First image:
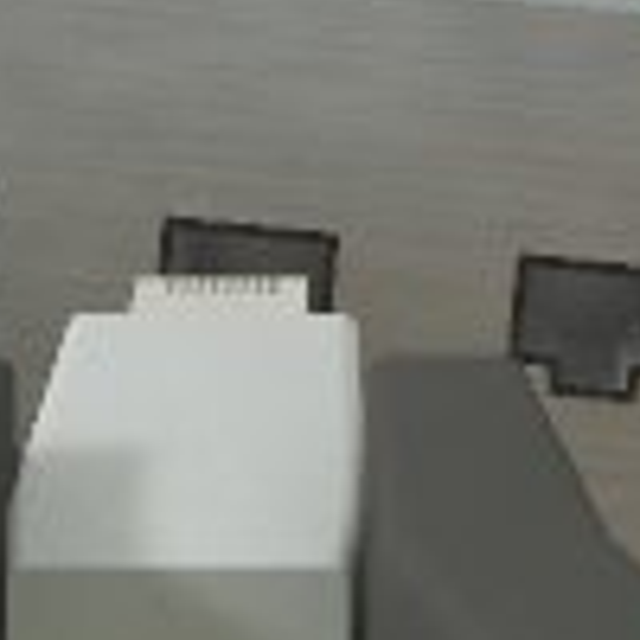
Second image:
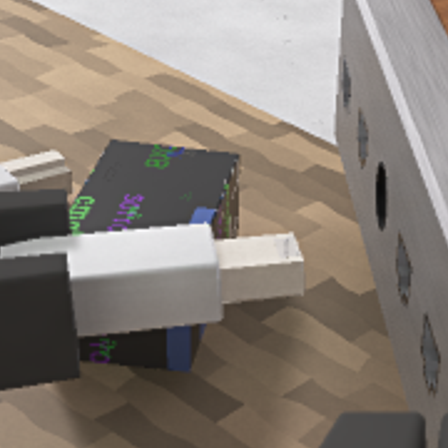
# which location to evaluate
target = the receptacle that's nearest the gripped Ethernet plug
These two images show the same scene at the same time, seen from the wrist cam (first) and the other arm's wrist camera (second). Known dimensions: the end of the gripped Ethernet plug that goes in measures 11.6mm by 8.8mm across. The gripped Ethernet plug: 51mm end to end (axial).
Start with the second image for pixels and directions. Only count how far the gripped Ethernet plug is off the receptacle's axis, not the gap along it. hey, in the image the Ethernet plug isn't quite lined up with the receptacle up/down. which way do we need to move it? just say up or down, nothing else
down
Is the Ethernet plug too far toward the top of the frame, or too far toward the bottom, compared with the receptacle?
Too far toward the top
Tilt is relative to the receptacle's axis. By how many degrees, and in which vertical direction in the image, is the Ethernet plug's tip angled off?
5° up
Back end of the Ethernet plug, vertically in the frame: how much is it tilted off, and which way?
5°, down
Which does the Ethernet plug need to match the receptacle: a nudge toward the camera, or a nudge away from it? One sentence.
It needs a nudge away from the camera.
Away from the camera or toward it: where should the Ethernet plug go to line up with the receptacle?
Away from it
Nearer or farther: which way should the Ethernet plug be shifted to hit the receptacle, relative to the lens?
Farther
